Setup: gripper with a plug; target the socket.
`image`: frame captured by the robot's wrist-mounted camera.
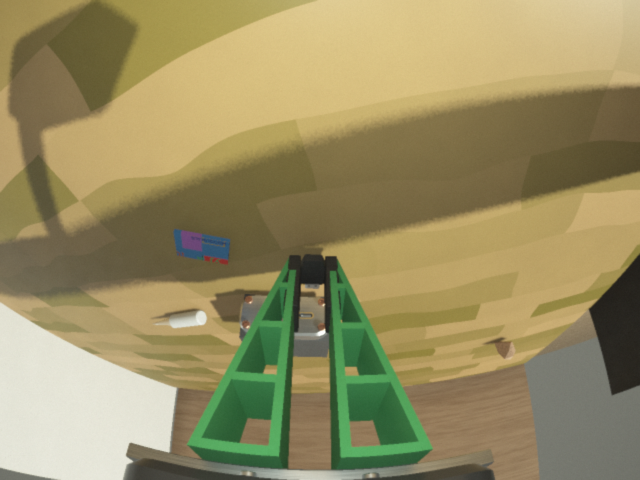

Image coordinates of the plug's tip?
[312, 287]

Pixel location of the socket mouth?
[305, 315]

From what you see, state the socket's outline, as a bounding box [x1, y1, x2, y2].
[299, 313, 312, 317]

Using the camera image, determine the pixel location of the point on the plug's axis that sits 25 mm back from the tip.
[313, 261]

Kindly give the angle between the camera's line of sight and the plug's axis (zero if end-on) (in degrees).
30.6°

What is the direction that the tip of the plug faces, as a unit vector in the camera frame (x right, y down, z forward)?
[-0.04, 0.63, 0.77]

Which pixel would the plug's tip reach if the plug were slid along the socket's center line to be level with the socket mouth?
[311, 312]

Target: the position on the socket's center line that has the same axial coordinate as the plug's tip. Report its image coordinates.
[305, 290]

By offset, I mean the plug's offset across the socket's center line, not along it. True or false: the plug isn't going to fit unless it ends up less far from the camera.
True

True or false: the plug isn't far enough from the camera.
False

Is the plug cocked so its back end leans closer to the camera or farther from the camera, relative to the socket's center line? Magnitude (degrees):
farther, 2.7°
